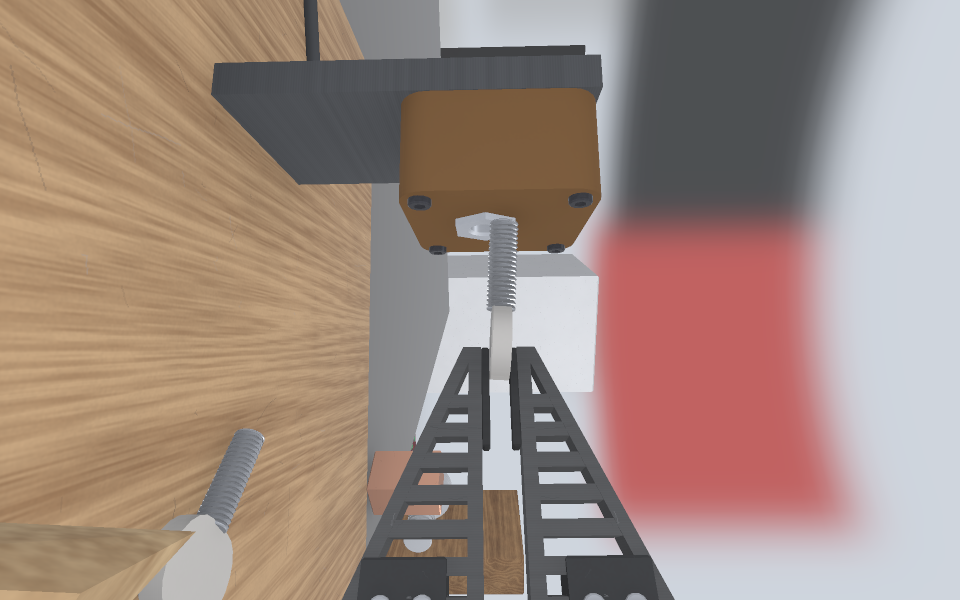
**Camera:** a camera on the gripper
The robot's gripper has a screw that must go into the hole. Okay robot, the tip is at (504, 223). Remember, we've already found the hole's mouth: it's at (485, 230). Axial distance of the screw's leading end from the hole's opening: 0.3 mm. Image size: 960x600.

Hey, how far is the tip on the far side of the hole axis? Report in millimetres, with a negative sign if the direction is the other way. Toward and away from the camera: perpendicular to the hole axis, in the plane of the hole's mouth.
-7
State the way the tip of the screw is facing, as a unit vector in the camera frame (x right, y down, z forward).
[0.05, -0.98, 0.17]
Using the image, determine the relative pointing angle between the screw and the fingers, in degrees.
21.5°
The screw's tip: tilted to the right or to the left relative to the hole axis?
right
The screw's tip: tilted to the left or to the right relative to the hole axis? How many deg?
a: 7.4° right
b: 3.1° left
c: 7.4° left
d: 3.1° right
d
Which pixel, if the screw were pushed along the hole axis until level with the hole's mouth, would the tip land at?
(504, 221)
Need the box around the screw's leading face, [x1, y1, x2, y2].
[490, 218, 518, 227]
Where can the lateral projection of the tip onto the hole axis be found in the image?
(485, 231)
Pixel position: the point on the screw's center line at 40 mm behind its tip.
(498, 371)
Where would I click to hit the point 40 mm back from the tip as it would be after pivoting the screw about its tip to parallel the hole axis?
(507, 371)
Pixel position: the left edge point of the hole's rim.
(470, 230)
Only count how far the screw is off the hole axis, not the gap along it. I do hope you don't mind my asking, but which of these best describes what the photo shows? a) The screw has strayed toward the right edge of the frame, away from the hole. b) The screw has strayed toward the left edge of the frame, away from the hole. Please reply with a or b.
a
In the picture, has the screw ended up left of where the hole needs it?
No
